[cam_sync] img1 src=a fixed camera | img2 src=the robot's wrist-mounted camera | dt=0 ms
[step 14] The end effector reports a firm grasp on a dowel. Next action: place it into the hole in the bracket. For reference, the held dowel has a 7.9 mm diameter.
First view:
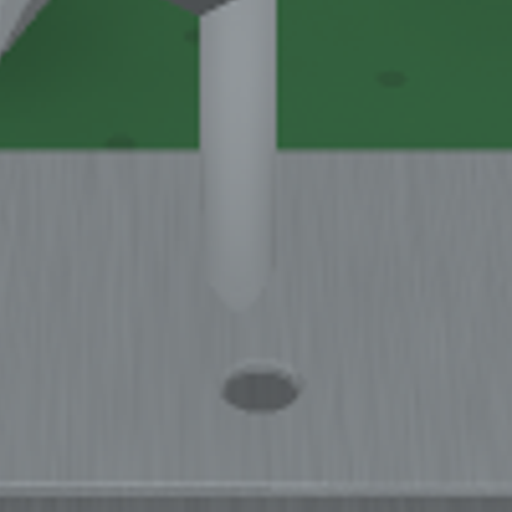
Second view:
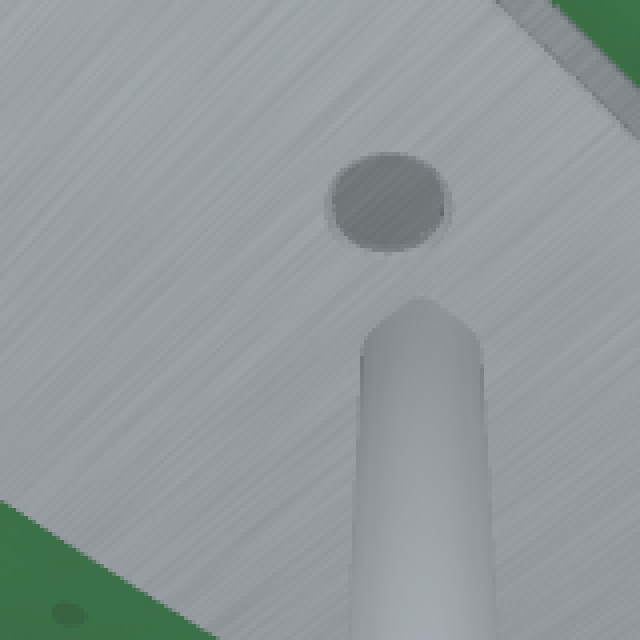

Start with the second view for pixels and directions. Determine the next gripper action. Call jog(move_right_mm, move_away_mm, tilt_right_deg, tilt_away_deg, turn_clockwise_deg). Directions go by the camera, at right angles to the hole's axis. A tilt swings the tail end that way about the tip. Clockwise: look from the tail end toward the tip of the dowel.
jog(-2.0, -1.6, 2, -2, 0)
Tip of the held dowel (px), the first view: (238, 304)
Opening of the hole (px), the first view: (260, 384)
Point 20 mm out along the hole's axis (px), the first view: (263, 238)
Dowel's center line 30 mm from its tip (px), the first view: (238, 64)
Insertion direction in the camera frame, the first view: [0.01, 0.80, 0.60]
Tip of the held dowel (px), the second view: (421, 314)
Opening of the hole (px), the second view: (388, 209)
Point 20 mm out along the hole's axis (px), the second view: (392, 372)
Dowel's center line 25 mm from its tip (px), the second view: (422, 591)
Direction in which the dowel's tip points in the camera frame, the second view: [0.00, -0.58, 0.81]
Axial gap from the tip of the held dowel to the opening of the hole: 11.5 mm
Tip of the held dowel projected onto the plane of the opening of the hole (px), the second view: (416, 226)
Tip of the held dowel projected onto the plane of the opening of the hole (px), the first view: (237, 386)

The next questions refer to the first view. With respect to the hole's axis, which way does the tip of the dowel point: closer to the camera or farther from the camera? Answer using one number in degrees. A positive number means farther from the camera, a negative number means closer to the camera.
-3

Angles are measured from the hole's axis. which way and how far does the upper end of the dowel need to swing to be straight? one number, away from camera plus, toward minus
-3°
